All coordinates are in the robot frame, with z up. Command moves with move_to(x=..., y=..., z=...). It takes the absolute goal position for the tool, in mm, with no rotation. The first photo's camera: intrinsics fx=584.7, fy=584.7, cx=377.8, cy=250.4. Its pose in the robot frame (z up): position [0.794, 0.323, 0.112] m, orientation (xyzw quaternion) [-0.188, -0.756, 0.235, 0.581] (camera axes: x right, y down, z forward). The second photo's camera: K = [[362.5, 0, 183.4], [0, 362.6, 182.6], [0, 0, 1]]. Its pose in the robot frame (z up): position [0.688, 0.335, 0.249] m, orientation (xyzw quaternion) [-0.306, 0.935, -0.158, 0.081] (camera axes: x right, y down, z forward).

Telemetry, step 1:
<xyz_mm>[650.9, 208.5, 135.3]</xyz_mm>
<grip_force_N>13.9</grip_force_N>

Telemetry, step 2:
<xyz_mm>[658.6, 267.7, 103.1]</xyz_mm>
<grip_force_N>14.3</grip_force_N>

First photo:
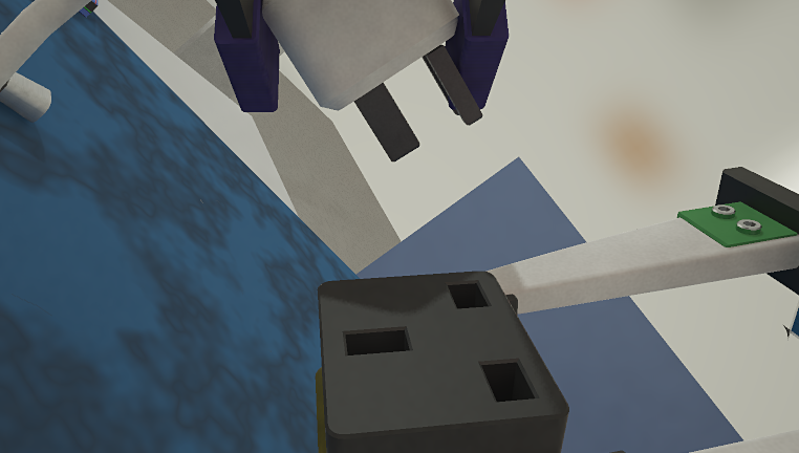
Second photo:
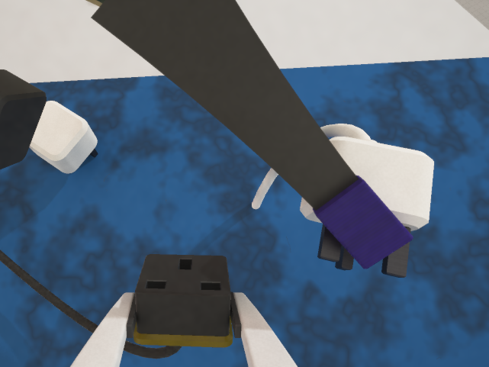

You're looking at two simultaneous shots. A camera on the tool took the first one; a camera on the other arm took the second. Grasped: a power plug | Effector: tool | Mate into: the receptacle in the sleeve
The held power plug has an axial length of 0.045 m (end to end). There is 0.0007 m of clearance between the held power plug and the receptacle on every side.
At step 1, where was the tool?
[650.9, 208.5, 135.3]
